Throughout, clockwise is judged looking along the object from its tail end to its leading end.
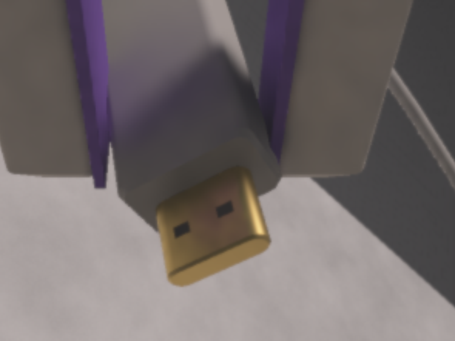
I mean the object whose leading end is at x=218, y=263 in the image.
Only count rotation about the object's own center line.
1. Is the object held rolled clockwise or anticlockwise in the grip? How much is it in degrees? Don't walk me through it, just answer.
29° clockwise

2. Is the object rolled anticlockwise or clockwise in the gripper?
clockwise
